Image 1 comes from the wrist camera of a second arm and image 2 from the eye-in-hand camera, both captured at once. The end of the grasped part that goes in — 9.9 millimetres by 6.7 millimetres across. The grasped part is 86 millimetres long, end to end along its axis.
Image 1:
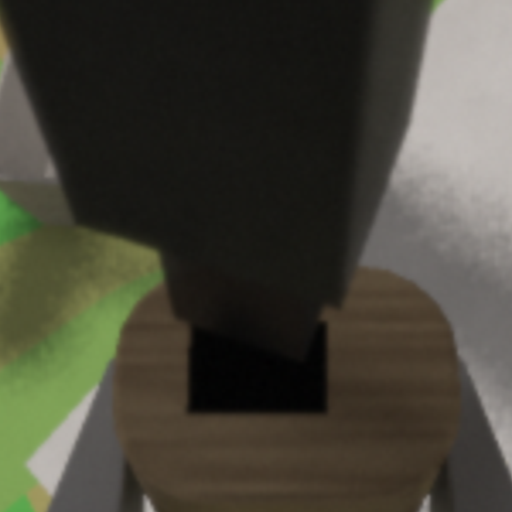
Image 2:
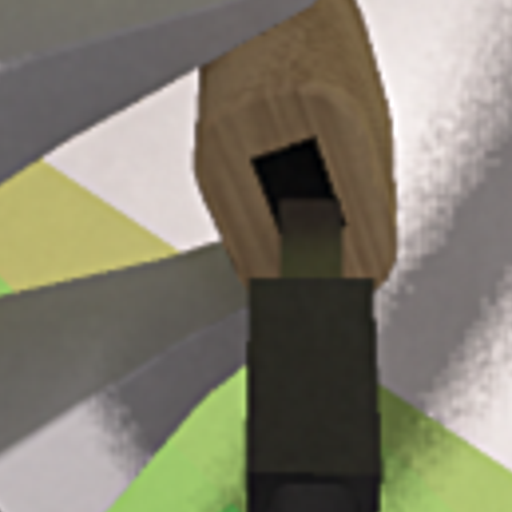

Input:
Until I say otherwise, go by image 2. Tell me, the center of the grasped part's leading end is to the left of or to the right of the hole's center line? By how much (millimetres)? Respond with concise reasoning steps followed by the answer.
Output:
Leading end at [310, 240], hole at [299, 193]
Gap along the axis ≈ 9.1 mm
Pushed straight in, it lands at [311, 189]
Its miss has a component of 11.6 px to the right
Scale that way ≈ 8.66 px/mm
Offset = 11.6 / 8.66 = 1.3 mm
Answer: 1.3 mm right

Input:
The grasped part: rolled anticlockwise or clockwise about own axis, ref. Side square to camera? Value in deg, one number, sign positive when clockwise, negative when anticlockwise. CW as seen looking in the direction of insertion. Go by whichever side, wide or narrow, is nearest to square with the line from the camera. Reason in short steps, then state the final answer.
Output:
Across its leading end, its midline runs from [282, 240] to [339, 241]
Square to the camera, that would run from [282, 240] to [339, 240]
So it's rolled about 0°
Answer: 0

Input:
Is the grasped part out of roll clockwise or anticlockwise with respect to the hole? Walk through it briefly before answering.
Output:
Across its leading end, its midline runs from [282, 240] to [339, 241]
Matched to the hole, that would run from [284, 249] to [337, 232]
So it's rolled about 20° clockwise
Answer: clockwise
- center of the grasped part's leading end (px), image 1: [254, 302]
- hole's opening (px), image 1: [257, 366]
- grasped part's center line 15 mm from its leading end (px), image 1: [247, 192]
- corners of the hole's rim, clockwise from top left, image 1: [189, 320], [327, 320], [328, 414], [186, 414]
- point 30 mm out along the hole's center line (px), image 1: [242, 159]
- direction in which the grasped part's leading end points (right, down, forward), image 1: [0.00, 0.30, 0.95]
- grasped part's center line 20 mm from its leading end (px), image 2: [311, 364]
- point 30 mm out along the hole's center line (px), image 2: [297, 375]
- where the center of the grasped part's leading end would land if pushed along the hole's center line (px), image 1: [257, 350]

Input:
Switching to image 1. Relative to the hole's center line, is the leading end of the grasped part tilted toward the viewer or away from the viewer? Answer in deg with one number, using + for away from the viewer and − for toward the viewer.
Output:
0

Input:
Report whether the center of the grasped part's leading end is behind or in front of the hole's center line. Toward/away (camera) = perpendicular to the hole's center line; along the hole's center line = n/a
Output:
behind

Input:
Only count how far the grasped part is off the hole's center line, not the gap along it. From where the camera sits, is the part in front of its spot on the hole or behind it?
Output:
behind
